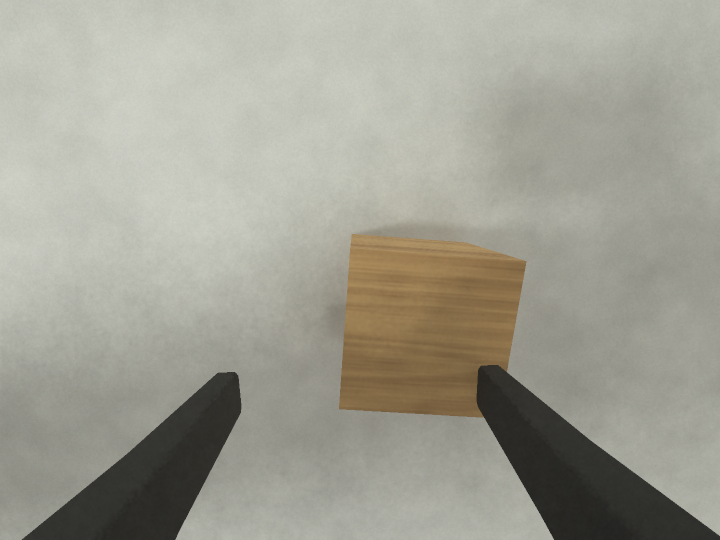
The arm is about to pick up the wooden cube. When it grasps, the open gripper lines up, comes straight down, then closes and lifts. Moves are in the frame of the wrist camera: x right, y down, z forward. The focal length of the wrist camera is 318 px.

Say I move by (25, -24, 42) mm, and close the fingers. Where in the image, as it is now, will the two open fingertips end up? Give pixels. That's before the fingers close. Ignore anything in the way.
(328, 304) and (497, 300)

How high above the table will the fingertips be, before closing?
16 mm

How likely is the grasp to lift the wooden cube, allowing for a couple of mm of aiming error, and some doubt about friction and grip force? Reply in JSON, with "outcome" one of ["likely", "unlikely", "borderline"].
{"outcome": "likely"}
